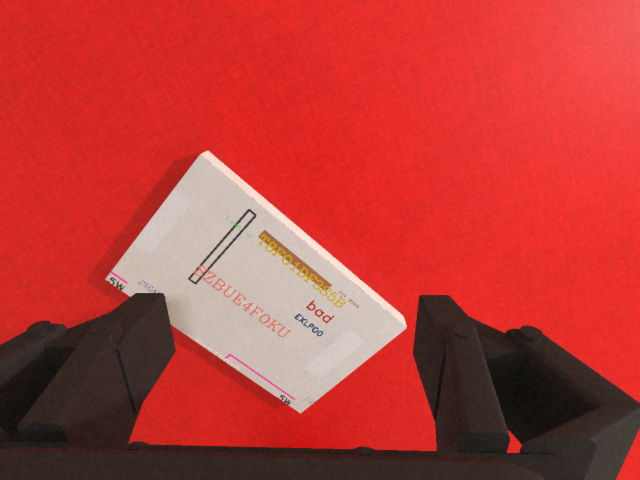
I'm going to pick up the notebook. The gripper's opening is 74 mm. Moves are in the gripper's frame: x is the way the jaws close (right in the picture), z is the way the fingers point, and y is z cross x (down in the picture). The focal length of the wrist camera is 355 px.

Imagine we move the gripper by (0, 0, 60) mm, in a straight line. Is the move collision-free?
Yes

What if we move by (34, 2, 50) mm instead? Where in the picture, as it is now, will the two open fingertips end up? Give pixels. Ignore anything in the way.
(297, 259) and (470, 259)

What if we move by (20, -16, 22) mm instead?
(247, 244) and (466, 245)

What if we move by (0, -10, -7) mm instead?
(153, 307) and (424, 310)

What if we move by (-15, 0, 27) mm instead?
(161, 278) and (358, 279)

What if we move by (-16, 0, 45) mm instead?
(178, 258) and (353, 259)

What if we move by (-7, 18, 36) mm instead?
(198, 308) and (376, 309)

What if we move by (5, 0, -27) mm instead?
(139, 394) and (462, 400)
